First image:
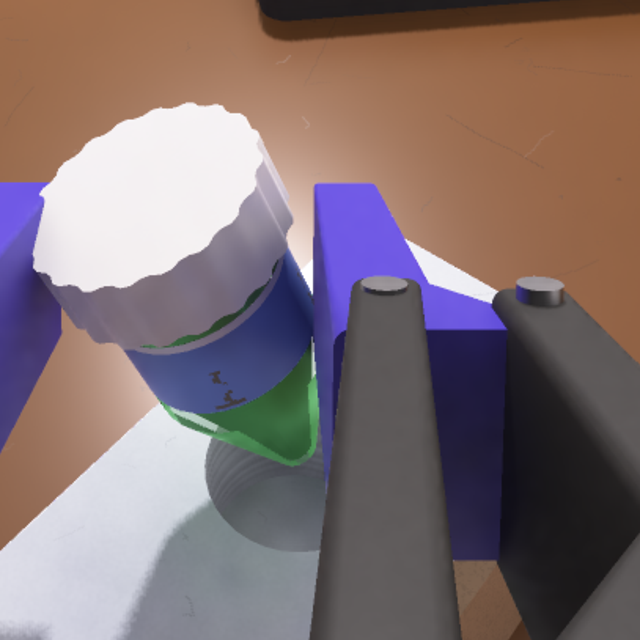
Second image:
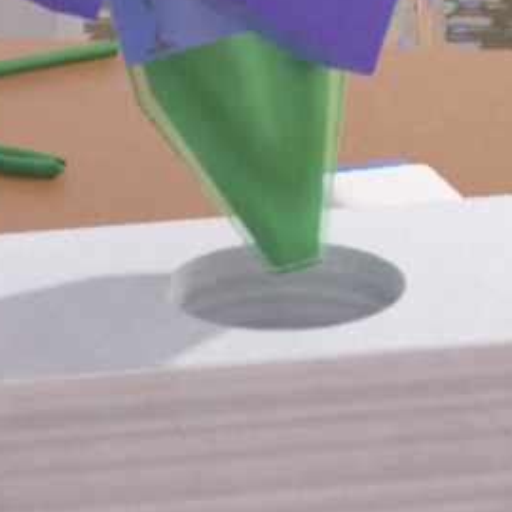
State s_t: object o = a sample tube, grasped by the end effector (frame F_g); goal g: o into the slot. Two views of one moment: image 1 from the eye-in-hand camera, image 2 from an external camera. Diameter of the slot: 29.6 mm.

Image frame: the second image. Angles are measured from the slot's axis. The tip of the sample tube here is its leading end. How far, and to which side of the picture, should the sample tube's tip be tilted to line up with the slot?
14° to the left

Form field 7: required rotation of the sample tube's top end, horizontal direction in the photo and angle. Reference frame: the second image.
Right, 14°

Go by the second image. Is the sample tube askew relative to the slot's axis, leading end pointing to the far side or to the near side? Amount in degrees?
15 degrees to the near side

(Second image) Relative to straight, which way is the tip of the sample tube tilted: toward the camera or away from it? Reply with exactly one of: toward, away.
toward

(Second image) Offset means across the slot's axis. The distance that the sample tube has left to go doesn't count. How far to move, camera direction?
1.9 mm toward the camera.

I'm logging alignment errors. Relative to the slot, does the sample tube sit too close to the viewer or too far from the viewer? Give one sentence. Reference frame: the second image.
It sits too far from the viewer.
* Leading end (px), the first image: (296, 447)
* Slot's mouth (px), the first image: (296, 465)
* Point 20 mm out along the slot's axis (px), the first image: (298, 389)
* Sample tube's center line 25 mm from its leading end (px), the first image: (239, 352)
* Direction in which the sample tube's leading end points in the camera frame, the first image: [0.36, 0.74, 0.57]
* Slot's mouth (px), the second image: (284, 283)
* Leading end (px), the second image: (297, 267)
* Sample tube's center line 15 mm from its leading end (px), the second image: (264, 150)
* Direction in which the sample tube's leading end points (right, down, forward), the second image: [0.27, 0.96, -0.02]
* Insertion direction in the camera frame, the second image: [0.05, 0.96, 0.27]
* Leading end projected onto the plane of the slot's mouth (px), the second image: (297, 277)
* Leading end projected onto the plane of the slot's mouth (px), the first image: (296, 451)
